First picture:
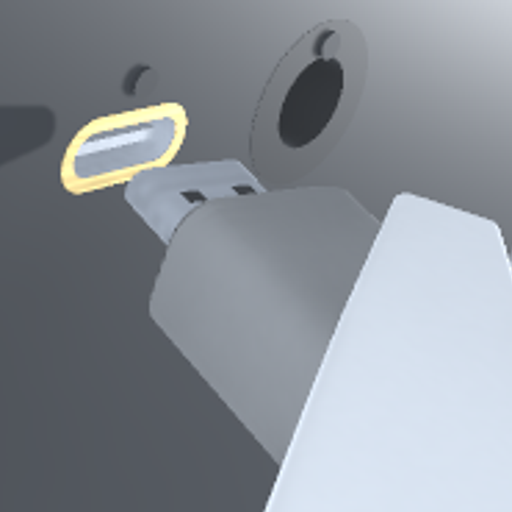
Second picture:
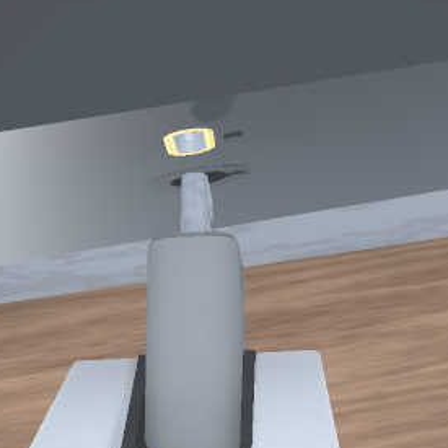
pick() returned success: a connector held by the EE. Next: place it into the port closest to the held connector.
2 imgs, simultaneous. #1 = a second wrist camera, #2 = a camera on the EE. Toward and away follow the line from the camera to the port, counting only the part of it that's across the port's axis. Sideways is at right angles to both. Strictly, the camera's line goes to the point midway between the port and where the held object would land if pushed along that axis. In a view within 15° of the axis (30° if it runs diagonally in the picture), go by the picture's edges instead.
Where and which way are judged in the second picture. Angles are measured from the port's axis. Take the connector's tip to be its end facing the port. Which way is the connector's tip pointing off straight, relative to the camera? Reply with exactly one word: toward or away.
away
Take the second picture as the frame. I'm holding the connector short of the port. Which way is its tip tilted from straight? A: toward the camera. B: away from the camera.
B
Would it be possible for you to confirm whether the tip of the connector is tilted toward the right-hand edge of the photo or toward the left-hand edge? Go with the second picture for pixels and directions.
It is tilted toward the right-hand edge.
